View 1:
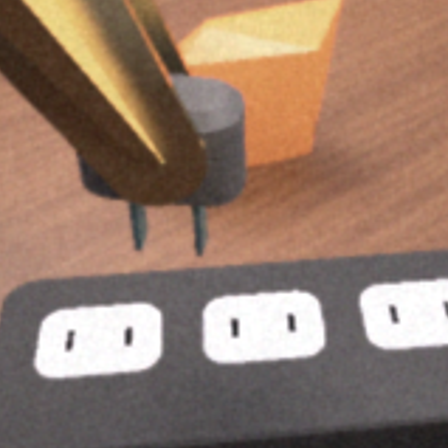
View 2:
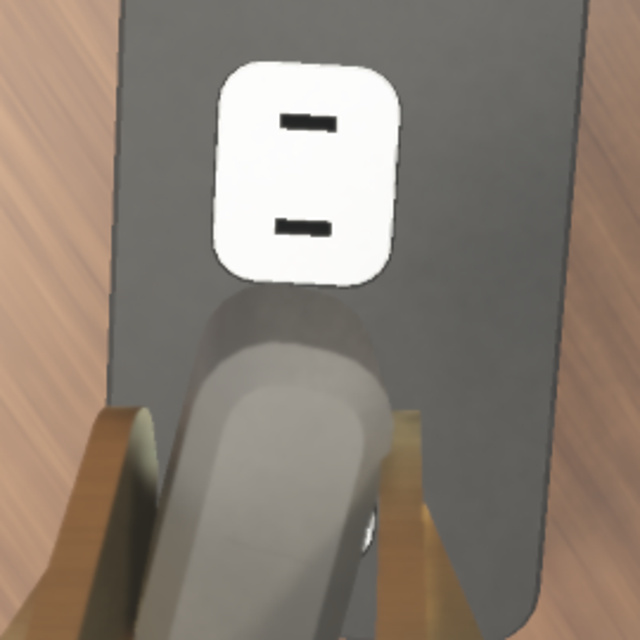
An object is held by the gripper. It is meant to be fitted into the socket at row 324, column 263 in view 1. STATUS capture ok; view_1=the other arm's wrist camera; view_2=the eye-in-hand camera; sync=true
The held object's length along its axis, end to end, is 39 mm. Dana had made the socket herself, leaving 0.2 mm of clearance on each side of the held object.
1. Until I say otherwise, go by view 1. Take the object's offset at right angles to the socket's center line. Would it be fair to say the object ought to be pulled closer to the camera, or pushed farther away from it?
pulled
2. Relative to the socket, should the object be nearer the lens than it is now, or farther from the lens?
Nearer
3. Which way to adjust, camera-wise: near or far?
Near.
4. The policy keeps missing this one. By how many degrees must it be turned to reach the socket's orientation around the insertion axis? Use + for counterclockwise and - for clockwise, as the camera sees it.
11°
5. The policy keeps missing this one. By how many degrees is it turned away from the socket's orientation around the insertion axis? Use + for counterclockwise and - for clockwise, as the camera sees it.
-11°
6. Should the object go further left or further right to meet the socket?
right
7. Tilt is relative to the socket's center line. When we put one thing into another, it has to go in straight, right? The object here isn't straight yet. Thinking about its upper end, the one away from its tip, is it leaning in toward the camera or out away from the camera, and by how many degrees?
In toward the camera, 5 degrees.
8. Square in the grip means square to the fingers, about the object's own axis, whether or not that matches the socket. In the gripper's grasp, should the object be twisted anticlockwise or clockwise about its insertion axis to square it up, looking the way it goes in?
Anticlockwise
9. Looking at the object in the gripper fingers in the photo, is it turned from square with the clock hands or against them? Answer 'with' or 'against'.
with
